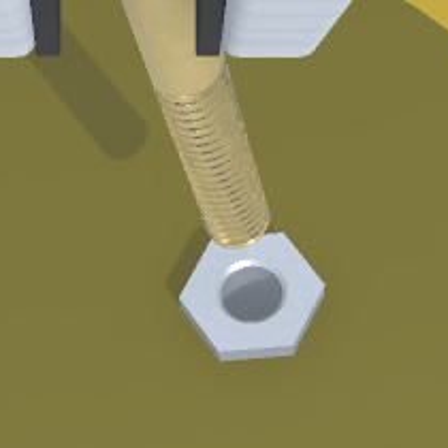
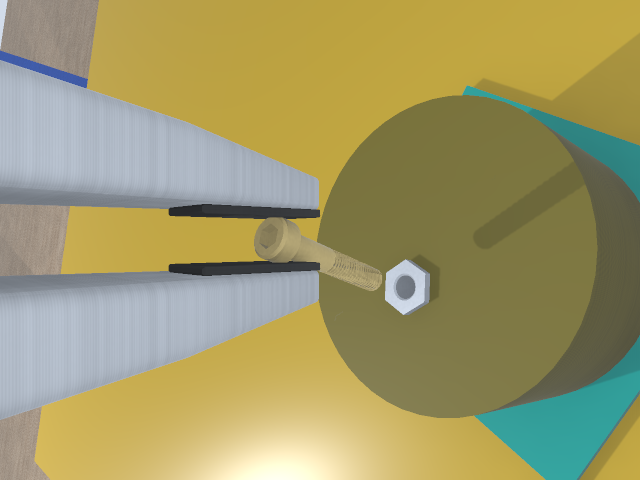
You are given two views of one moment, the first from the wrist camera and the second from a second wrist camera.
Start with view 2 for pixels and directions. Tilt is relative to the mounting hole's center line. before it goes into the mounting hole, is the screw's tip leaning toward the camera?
no
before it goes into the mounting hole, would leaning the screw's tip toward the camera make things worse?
no
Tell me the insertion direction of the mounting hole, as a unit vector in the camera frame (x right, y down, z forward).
[0.71, 0.12, 0.70]
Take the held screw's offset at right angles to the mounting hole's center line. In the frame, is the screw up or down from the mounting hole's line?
It's up from the line in the frame.
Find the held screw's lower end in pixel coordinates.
(373, 280)
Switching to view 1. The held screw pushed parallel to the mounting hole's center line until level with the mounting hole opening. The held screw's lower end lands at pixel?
(241, 292)
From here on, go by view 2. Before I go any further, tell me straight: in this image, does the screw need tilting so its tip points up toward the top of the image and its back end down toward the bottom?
Yes
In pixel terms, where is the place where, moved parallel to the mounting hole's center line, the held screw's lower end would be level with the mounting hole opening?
(404, 283)
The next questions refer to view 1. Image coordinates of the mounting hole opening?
(251, 291)
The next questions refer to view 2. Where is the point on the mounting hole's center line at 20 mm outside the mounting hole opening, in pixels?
(355, 282)
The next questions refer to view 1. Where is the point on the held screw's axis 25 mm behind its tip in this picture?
(171, 17)
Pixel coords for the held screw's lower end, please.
(238, 223)
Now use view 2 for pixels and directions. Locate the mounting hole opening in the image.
(404, 286)
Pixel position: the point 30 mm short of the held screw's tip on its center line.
(296, 247)
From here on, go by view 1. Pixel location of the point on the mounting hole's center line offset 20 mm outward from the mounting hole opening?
(248, 180)
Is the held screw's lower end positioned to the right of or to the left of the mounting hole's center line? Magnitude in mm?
Left, 1 mm
